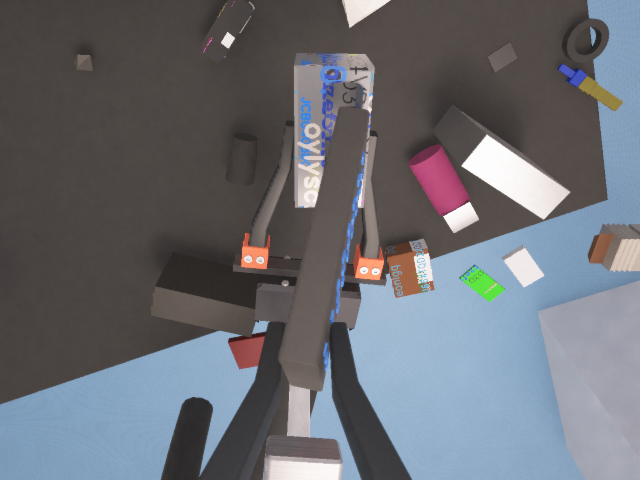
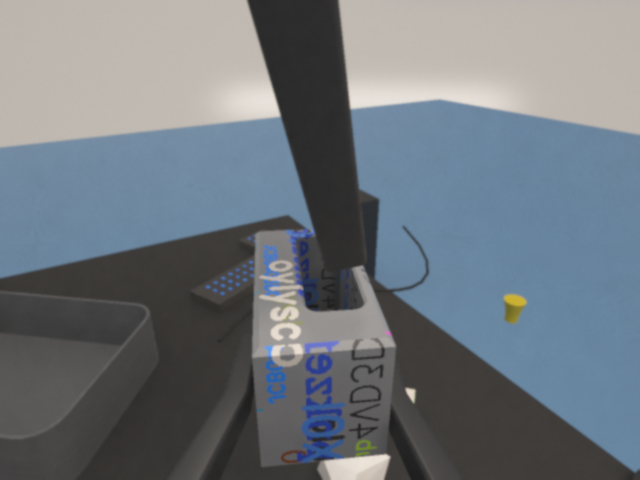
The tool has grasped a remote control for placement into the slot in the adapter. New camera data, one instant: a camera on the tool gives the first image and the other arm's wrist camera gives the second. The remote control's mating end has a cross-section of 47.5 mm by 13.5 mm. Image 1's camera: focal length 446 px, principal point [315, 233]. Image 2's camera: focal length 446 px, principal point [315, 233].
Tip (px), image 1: [352, 143]
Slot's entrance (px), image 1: [343, 135]
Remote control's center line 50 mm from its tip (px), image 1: [332, 234]
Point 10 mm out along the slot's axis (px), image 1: [344, 141]
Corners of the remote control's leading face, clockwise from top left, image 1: [338, 105], [369, 109], [363, 175], [337, 171]
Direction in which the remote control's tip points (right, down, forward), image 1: [0.20, -0.86, 0.46]
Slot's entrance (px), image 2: [325, 266]
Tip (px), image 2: [333, 208]
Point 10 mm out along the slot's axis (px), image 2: [325, 241]
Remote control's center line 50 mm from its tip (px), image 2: [310, 94]
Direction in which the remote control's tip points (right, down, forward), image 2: [0.15, 0.51, 0.85]
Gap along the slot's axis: 21 mm
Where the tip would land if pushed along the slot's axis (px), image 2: [333, 262]
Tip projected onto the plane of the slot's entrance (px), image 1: [349, 130]
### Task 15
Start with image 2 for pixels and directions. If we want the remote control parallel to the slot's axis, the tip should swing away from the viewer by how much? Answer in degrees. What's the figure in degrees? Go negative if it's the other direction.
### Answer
-33
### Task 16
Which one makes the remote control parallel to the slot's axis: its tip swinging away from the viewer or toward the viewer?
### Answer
Toward
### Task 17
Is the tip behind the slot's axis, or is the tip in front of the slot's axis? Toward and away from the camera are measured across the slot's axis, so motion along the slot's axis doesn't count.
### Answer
Behind
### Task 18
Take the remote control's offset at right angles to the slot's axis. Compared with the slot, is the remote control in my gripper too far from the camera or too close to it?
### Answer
It's too far from the camera.
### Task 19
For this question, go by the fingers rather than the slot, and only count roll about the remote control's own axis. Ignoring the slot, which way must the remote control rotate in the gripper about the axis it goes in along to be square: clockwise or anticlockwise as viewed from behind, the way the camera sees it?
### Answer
clockwise
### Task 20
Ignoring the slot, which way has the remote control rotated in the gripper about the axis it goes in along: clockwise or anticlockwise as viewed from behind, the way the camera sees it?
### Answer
anticlockwise
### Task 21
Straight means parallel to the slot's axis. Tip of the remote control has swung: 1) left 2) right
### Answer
2
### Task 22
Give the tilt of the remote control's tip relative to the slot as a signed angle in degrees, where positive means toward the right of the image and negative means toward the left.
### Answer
+7°
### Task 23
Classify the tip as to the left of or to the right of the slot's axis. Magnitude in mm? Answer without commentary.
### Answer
Right, 3 mm
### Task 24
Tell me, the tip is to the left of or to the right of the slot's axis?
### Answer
Right
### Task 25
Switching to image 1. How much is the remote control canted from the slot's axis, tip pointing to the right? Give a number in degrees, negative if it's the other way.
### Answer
19
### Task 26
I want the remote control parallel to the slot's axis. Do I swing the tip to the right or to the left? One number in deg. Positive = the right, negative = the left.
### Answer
-19
